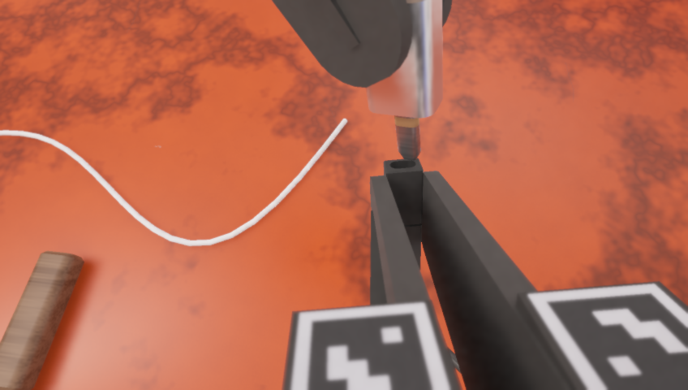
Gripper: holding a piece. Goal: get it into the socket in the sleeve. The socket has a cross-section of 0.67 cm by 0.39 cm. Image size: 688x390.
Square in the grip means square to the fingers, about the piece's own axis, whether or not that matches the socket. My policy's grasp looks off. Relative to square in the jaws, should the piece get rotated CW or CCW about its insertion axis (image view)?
CW

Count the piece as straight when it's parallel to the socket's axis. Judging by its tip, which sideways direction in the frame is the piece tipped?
Right

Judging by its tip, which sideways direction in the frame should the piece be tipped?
Left

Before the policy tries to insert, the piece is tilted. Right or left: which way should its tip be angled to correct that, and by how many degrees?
Left, 4 degrees

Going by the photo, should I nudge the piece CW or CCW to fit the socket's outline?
Nudge it 30° CCW.

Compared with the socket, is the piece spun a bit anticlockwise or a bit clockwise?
clockwise

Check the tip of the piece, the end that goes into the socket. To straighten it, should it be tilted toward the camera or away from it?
Toward the camera

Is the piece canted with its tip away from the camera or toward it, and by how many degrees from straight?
Tip away from the camera, 11°

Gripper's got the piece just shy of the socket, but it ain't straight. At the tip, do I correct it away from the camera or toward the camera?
Toward

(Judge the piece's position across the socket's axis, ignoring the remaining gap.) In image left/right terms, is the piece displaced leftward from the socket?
No

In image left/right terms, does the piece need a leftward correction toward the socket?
Yes

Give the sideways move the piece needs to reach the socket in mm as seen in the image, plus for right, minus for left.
-1.8 mm
